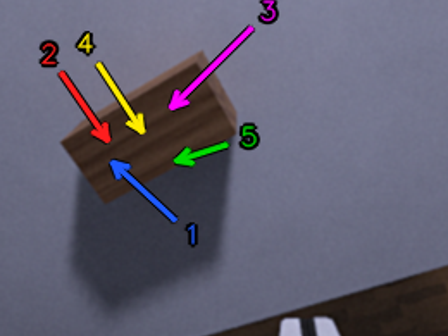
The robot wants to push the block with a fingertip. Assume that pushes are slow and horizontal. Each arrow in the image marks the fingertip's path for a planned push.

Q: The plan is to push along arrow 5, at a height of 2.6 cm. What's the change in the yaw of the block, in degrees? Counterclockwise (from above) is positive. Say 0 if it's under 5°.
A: 0
